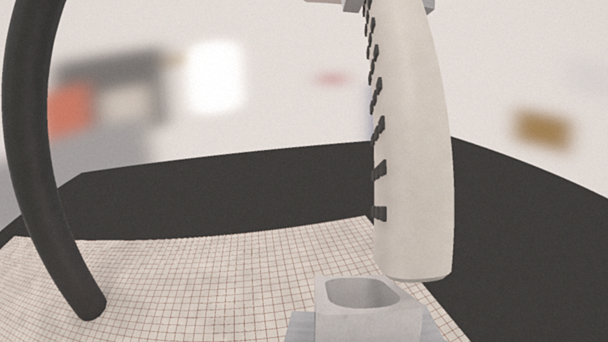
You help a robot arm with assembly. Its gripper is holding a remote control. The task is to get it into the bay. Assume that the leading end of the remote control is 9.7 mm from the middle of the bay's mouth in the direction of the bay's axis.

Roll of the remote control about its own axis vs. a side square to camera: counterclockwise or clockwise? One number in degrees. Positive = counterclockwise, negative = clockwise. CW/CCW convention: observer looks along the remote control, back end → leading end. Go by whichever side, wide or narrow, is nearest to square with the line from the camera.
17.0

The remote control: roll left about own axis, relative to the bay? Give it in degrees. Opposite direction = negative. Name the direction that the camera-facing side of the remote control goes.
6.2

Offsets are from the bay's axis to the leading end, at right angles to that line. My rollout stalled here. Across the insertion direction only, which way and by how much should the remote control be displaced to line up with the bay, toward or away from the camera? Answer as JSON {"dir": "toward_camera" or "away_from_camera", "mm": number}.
{"dir": "away_from_camera", "mm": 7.0}

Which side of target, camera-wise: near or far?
Near.

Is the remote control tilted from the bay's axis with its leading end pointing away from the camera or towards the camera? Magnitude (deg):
3.2° away

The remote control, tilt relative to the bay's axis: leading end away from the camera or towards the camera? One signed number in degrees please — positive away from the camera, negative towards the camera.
3.2
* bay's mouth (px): (359, 290)
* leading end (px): (407, 267)
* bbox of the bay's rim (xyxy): [324, 277, 400, 308]
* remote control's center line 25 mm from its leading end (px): (410, 185)
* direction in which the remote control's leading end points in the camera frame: [-0.02, 0.99, -0.16]
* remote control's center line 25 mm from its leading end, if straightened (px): (409, 186)
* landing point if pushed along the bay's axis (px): (405, 297)
